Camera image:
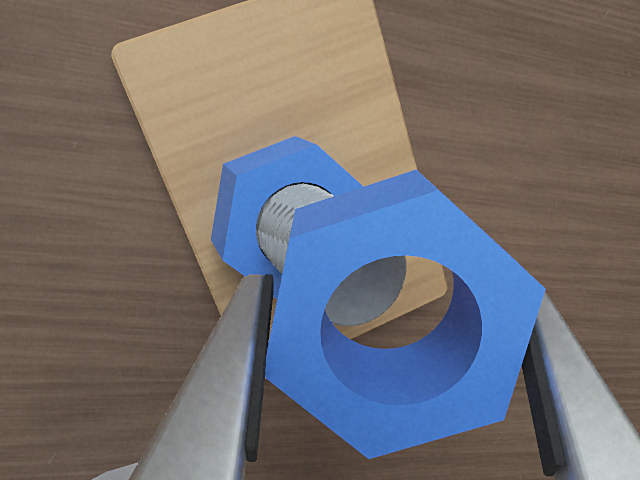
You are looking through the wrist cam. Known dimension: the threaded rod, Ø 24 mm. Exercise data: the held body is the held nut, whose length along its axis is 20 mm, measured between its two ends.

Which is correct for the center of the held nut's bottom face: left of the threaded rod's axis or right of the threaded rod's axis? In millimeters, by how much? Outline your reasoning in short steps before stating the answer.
Leading end at (386, 287), threaded rod at (357, 275)
Gap along the axis ≈ 14.3 mm
Pushed straight on, it lands at (357, 264)
Its miss has a component of 0.4 px right
Scale that way ≈ 4.57 px/mm
Offset = 0.4 / 4.57 = 0.1 mm
Final answer: 0.1 mm right

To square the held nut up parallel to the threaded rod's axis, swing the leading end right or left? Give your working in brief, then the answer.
Leading end at (386, 287)
20 mm back along its center line: (400, 331)
If it were straight, that would be at (441, 331)
The difference has a component of 37.9 px left
At about 5.98 px/mm, that's 37.9 / 5.98 = 6.3 mm
Its rear end leans asin(6.3 / 20) = 18° that way, so its leading end points right
Final answer: left

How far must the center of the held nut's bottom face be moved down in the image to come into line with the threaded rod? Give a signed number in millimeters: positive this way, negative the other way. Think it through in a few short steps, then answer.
Leading end at (386, 287), threaded rod at (357, 275)
Gap along the axis ≈ 14.3 mm
Pushed straight on, it lands at (357, 264)
Its miss has a component of 11.2 px up in the image
Scale that way ≈ 4.63 px/mm
Offset = 11.2 / 4.63 = 2.4 mm
Final answer: 2.4

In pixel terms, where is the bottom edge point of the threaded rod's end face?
(356, 324)

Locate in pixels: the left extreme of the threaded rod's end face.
(306, 281)

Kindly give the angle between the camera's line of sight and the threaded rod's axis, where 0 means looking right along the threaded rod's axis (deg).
29

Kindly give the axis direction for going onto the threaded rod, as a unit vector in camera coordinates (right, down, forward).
[-0.32, -0.26, 0.91]

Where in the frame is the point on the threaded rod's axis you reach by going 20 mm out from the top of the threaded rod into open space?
(399, 311)

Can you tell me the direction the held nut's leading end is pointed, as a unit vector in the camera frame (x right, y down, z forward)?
[0.00, -0.26, 0.97]

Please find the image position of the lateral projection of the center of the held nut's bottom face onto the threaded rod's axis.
(386, 300)
